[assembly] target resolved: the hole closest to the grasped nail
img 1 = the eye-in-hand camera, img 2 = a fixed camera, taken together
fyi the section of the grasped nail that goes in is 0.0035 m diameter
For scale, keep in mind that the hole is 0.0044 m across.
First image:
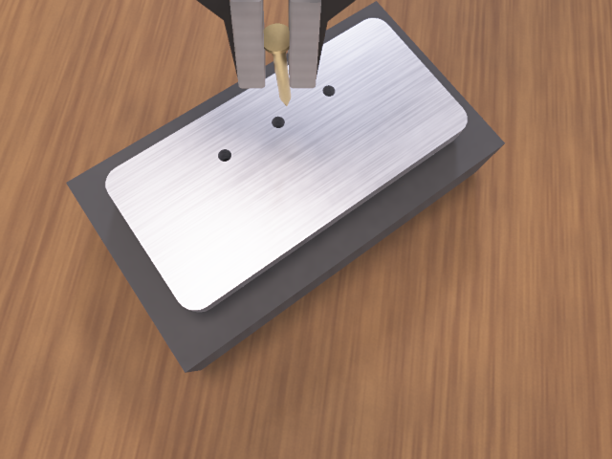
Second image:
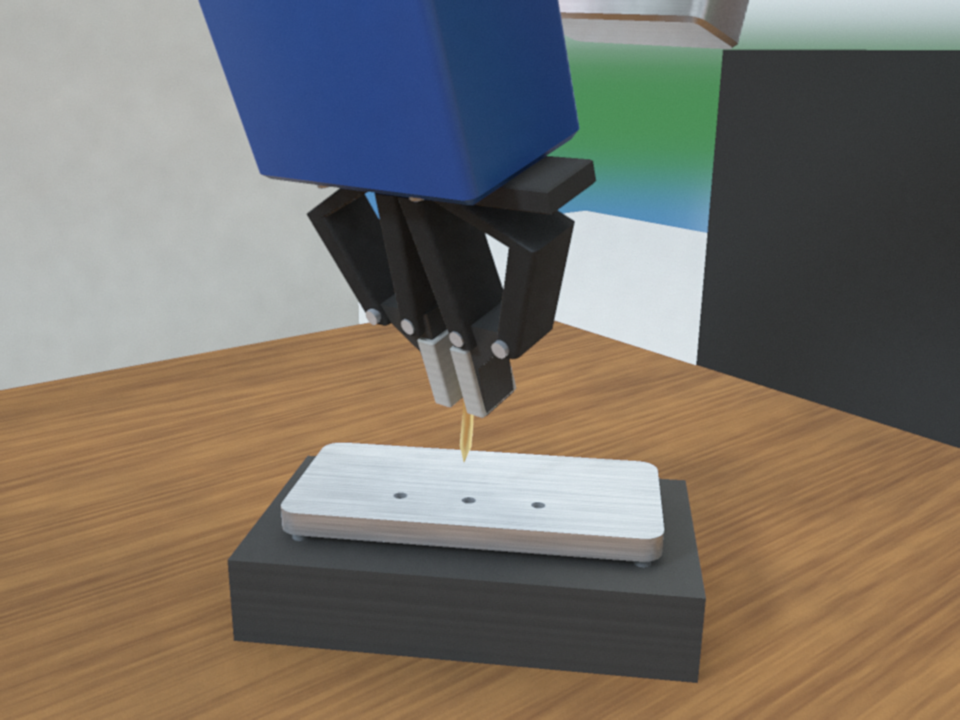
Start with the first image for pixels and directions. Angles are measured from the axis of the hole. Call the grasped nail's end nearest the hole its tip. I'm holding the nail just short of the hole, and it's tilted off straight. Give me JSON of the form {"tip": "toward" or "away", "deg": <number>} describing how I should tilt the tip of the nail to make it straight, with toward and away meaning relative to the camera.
{"tip": "toward", "deg": 2}

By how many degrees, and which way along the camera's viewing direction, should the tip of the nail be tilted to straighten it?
2° toward the camera

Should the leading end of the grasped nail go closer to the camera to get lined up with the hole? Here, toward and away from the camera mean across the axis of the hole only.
No

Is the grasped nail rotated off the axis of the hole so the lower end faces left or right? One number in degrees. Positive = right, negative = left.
4

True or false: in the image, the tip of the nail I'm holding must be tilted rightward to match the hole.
False
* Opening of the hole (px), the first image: (278, 122)
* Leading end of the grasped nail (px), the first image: (286, 105)
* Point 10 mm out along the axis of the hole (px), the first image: (277, 106)
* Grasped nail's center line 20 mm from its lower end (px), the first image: (281, 66)
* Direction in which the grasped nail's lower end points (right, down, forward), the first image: [0.03, 0.24, 0.97]
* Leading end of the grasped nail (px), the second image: (464, 461)
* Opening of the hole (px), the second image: (468, 500)
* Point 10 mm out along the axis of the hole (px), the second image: (468, 470)
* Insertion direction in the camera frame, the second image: [-0.01, 0.95, 0.31]
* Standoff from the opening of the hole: 11.6 mm
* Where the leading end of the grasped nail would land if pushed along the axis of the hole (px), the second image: (463, 496)
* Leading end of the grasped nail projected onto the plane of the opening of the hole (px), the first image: (286, 124)

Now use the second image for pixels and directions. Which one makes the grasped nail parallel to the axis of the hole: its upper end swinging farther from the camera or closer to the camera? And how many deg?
2 deg farther

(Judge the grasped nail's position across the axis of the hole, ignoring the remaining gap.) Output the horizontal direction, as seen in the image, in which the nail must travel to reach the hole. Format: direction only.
right

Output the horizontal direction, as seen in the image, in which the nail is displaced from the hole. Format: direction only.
left

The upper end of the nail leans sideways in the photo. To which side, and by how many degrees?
Right, 4°

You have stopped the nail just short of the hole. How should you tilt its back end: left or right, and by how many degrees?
Left, 4°
